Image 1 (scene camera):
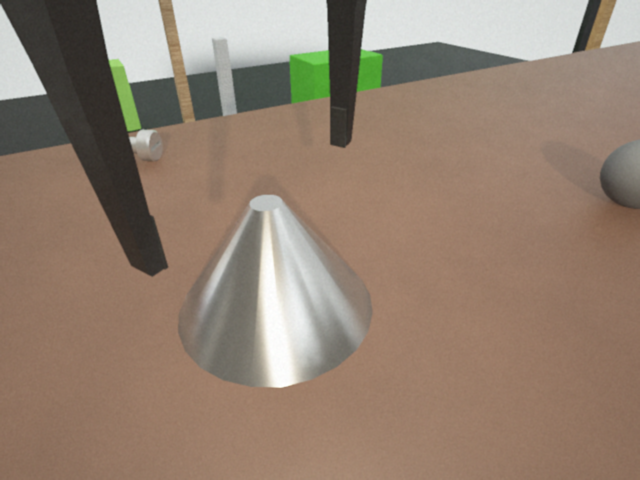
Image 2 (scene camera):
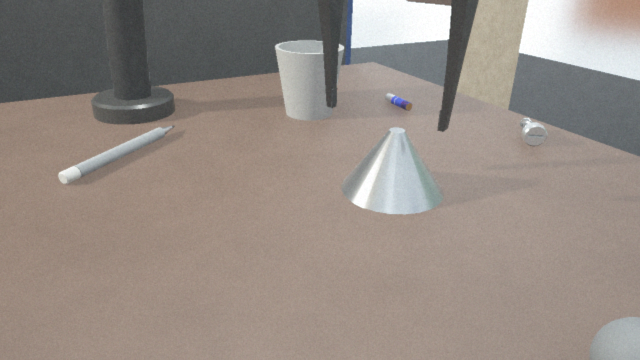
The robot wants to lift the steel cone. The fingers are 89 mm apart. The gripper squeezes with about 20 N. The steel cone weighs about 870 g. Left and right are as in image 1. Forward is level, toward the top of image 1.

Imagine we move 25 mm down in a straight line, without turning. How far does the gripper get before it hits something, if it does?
All the way
